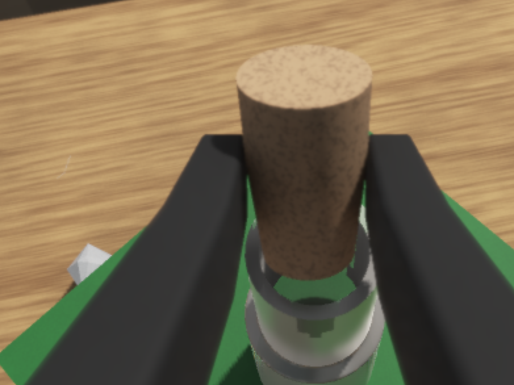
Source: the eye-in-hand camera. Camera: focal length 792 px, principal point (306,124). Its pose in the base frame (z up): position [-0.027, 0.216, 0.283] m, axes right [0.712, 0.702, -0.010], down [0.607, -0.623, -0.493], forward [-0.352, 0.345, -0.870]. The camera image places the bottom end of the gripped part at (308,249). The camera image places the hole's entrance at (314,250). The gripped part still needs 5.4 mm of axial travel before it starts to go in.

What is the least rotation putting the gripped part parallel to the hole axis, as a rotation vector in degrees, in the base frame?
[20, 21, 0]
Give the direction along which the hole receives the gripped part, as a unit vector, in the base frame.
[0.00, 0.00, -1.00]
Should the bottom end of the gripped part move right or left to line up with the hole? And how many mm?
1.2 mm right
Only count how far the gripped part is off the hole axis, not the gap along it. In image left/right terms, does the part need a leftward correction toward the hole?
No
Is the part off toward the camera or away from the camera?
toward the camera
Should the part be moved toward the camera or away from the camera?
away from the camera
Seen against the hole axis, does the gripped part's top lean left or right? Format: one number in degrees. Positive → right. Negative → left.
-1
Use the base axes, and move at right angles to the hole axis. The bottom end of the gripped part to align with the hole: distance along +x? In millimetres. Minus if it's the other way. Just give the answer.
-0.4
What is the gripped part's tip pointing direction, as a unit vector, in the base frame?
[0.35, -0.34, -0.87]
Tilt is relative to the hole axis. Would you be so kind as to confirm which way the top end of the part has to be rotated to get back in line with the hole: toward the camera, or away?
Toward
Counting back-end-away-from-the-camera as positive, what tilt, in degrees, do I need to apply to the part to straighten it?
-29 degrees
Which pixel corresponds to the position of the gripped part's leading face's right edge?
(354,248)
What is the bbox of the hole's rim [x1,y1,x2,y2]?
[259, 200, 370, 305]
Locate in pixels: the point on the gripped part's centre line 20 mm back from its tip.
(306,164)
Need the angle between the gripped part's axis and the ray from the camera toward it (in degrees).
50
